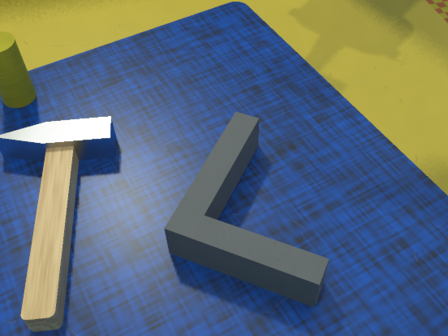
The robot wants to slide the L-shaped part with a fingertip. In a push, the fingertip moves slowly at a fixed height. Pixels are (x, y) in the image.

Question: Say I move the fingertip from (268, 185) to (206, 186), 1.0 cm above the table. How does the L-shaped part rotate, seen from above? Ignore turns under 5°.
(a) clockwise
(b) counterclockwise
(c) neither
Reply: b
